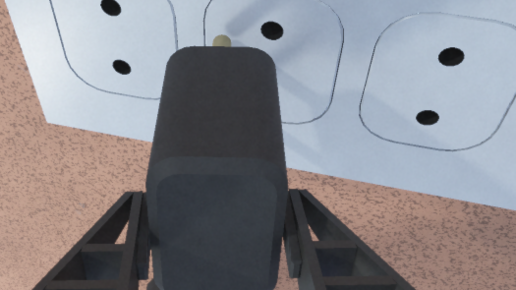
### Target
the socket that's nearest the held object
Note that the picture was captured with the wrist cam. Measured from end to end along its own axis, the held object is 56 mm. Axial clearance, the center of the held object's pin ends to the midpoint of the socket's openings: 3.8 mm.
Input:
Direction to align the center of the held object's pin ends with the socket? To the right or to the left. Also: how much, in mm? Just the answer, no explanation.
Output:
right, 10 mm
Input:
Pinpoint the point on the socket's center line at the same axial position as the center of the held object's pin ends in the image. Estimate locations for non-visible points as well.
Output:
(266, 73)
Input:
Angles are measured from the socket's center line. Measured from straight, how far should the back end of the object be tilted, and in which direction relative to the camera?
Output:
15°, away from the camera
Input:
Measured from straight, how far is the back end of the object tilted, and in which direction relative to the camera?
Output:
15°, toward the camera
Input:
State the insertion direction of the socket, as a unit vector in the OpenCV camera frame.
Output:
[0.26, -0.76, 0.59]
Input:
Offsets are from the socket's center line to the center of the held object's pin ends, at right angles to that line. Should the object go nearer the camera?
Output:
Yes
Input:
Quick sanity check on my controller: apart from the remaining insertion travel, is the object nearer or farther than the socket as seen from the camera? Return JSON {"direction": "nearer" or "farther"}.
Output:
{"direction": "farther"}
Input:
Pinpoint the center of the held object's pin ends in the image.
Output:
(221, 77)
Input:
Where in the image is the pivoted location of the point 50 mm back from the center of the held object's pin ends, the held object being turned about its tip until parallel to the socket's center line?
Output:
(159, 250)
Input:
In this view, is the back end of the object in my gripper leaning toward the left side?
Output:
No
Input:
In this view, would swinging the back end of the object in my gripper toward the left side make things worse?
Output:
No
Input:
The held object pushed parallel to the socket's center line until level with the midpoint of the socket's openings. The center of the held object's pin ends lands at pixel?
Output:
(225, 67)
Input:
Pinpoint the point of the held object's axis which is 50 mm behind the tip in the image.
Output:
(216, 221)
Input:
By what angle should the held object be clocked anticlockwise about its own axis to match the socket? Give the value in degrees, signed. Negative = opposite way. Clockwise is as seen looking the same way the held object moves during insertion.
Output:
0
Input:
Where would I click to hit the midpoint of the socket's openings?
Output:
(269, 62)
